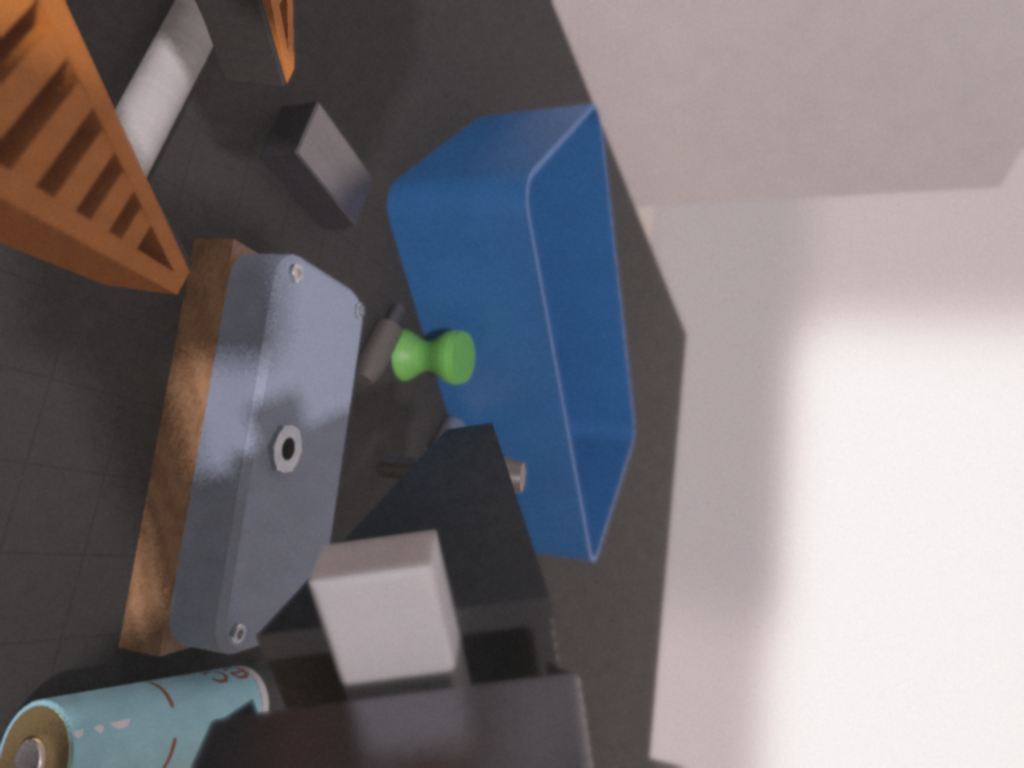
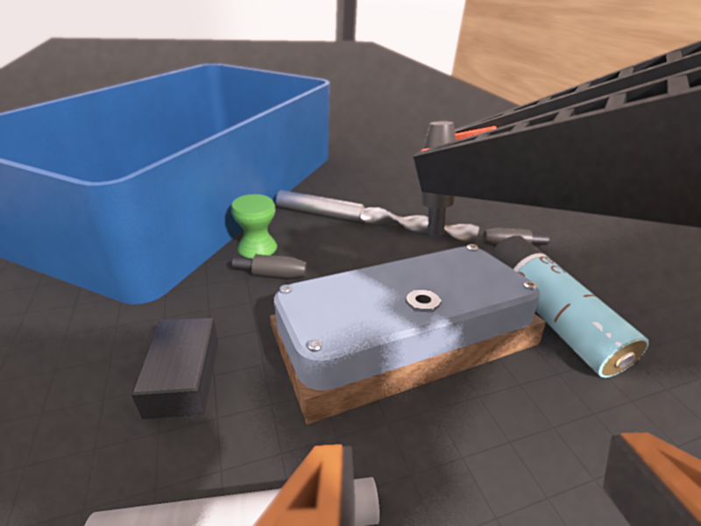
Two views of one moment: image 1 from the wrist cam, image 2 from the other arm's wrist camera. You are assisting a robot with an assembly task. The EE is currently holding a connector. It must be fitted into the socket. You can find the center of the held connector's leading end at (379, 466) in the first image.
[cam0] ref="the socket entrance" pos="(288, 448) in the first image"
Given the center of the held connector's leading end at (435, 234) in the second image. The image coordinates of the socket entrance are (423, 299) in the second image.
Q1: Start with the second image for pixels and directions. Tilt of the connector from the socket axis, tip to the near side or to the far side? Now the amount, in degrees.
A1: Near side, 1°
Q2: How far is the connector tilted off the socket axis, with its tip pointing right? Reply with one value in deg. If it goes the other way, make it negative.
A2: 3
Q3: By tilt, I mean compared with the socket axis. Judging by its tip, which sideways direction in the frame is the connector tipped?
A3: Right
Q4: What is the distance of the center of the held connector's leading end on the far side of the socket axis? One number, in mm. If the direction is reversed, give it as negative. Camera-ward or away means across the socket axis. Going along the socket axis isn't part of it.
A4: 1
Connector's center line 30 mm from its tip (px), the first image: (500, 475)
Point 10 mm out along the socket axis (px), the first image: (323, 452)
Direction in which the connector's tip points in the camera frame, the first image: [-0.98, -0.05, 0.20]
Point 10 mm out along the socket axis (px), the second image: (425, 275)
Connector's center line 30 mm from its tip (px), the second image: (440, 141)
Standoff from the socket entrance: 26 mm
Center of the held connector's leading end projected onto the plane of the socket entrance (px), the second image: (428, 298)
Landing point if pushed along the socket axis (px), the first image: (285, 455)
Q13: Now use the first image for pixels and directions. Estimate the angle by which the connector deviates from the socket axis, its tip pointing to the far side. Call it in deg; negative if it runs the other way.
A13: -3
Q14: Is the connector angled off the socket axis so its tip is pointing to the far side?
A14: No
